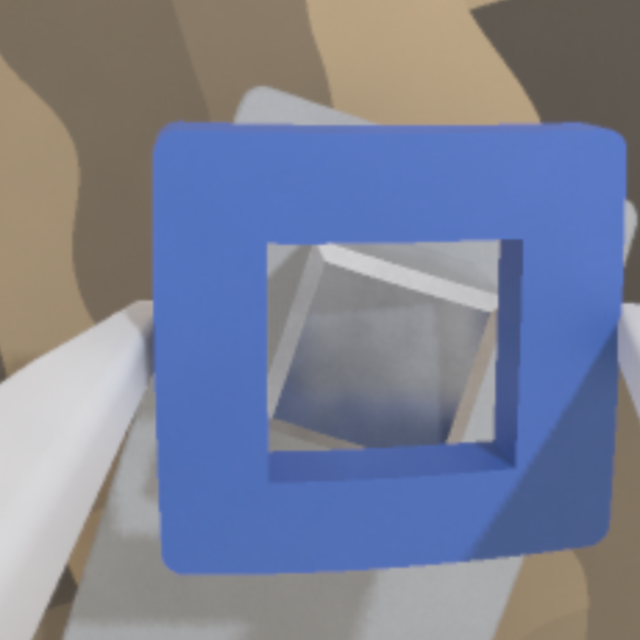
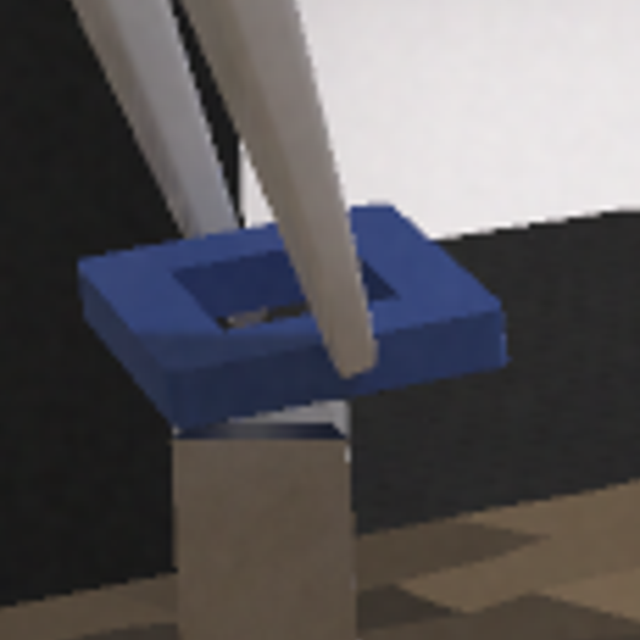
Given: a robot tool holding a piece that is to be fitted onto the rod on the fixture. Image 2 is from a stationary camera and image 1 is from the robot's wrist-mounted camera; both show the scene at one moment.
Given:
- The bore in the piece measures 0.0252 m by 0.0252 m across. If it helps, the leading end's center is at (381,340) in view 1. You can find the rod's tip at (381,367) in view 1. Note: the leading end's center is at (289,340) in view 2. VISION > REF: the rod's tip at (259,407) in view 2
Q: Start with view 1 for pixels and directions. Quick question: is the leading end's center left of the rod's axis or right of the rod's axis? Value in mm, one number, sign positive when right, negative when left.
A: -0.2

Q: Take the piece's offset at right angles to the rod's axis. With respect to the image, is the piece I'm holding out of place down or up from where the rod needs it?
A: up

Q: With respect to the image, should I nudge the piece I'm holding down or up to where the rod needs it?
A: down

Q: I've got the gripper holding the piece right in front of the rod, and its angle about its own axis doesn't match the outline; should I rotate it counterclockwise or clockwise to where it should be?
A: Rotate it 17.8° clockwise.

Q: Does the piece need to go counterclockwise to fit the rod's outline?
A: No

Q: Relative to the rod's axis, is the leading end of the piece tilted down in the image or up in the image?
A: up

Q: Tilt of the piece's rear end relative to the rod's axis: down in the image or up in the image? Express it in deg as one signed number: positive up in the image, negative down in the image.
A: -7.2

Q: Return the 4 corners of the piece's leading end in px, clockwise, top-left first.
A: (156,120), (596,121), (581,513), (162,538)

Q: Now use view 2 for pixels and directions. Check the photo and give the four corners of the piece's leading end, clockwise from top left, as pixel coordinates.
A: (81,315), (394,254), (513,366), (175,432)

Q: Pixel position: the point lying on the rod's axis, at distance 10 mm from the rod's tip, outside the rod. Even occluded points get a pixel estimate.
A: (256,336)

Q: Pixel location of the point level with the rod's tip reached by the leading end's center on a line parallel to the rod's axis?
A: (292,404)

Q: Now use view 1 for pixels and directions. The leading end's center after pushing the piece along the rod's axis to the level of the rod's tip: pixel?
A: (379,327)
